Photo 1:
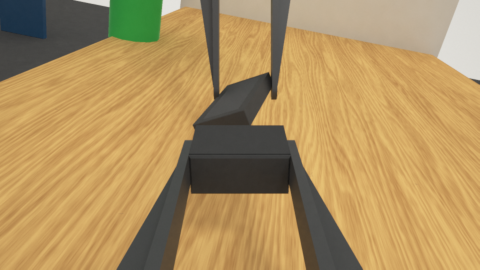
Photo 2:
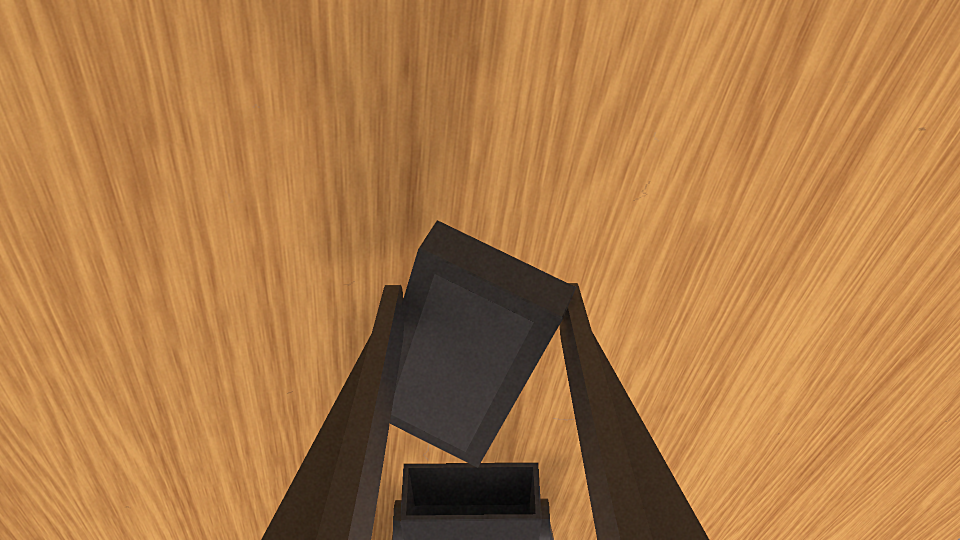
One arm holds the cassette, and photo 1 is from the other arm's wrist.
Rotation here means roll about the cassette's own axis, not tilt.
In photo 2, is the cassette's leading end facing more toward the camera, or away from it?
Away
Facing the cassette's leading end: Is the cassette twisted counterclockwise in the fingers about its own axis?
Yes
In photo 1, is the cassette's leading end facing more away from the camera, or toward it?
Toward
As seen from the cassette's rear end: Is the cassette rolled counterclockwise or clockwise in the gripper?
Clockwise
